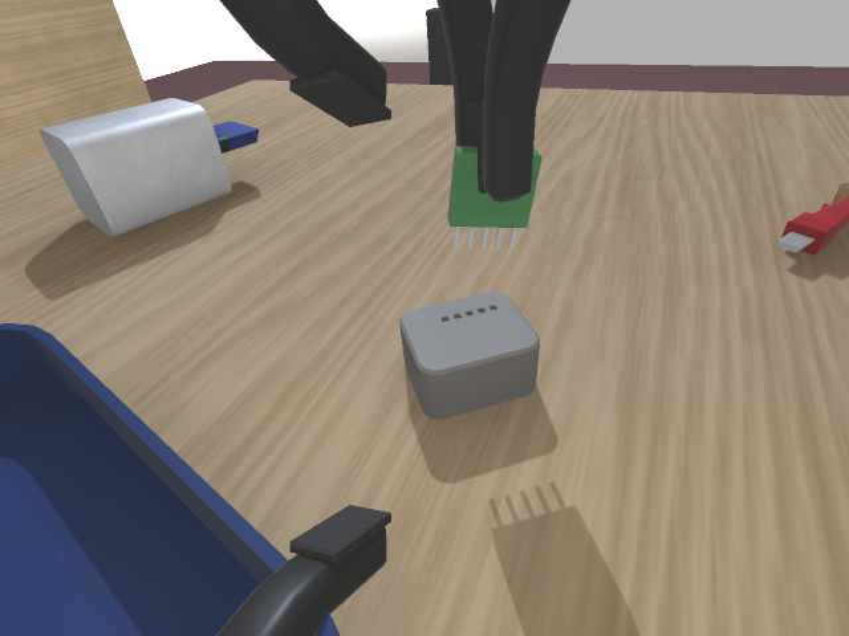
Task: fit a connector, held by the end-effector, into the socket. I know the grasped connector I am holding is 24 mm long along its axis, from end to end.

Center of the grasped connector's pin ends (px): (483, 247)
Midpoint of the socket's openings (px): (469, 313)
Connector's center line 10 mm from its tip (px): (489, 209)
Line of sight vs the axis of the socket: 52.9°
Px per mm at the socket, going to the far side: 2.2
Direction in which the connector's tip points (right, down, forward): [-0.07, 0.79, 0.61]

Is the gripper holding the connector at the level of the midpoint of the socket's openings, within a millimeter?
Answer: No
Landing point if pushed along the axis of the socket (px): (483, 313)

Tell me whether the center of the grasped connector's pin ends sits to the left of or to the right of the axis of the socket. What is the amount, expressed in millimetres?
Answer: 4 mm right

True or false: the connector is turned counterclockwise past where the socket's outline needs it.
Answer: False

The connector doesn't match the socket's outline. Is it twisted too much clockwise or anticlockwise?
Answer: clockwise

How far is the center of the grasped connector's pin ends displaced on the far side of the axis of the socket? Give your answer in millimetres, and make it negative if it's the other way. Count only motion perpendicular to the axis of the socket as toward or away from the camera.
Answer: 0

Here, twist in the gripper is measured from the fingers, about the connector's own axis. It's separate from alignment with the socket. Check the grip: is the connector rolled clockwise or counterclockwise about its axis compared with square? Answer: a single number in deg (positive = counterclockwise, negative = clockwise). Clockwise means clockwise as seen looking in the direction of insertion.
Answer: -11.5

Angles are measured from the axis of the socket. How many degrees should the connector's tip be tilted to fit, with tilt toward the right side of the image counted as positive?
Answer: 7.8°

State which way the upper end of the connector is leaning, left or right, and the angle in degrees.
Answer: Right, 7.8 degrees
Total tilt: 7.8°
